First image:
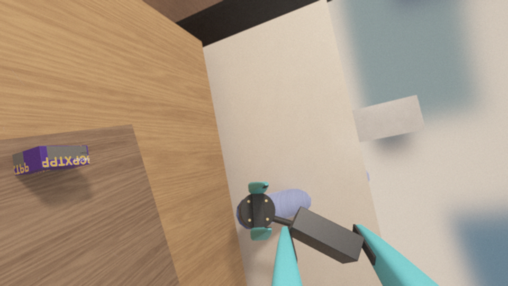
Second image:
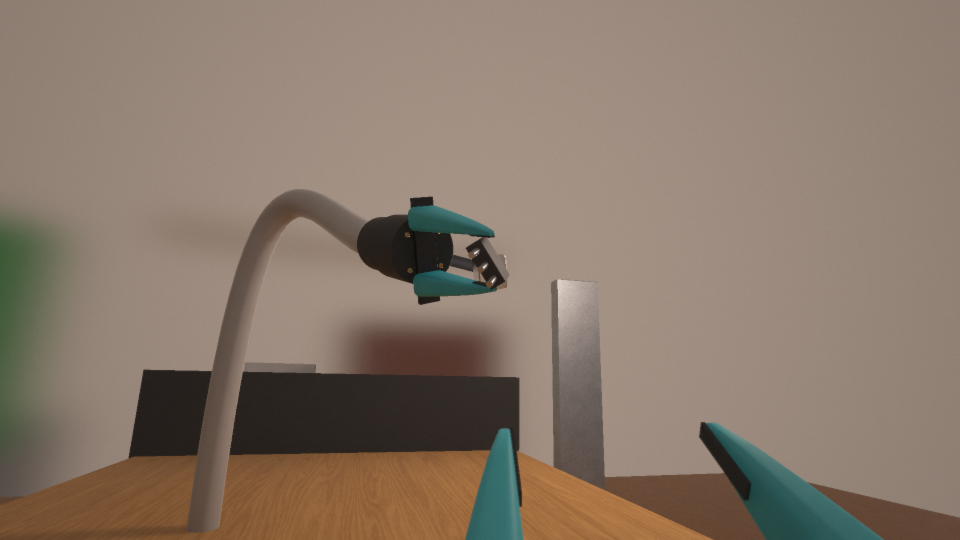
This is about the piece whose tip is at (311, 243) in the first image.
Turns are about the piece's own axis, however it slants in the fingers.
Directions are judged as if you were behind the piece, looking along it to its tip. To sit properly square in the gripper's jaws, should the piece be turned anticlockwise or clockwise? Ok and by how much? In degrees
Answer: Anticlockwise, 29 degrees
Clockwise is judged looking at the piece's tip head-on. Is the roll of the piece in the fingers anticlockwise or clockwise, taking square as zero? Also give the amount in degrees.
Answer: Anticlockwise, 29 degrees
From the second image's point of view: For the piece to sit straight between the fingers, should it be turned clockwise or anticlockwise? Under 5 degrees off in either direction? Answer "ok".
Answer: Clockwise
